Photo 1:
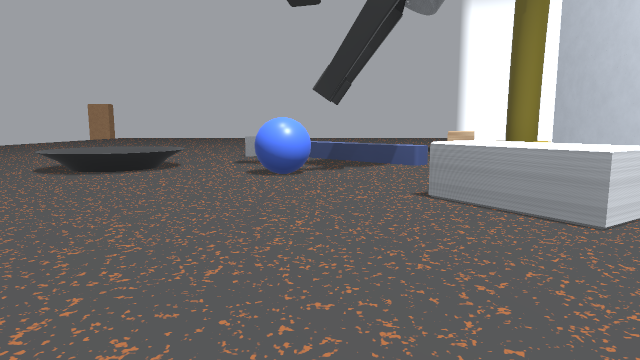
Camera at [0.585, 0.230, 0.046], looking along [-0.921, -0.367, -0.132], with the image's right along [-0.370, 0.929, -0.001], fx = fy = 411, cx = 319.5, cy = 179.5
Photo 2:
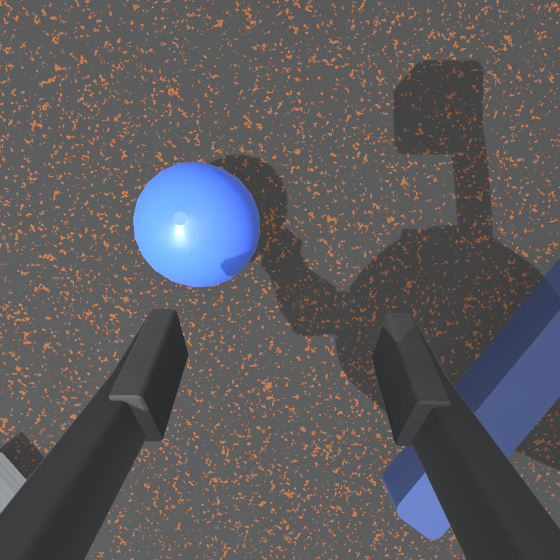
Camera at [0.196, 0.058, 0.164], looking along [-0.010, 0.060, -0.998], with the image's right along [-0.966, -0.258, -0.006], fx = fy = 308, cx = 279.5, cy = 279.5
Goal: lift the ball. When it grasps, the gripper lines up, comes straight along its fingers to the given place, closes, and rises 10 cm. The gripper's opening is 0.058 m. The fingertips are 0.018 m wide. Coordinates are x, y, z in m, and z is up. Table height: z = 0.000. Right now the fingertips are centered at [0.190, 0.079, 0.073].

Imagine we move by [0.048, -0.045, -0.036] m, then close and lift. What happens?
It's held firmly, and lifts cleanly.

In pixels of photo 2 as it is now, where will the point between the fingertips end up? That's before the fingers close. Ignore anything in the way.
[195, 177]
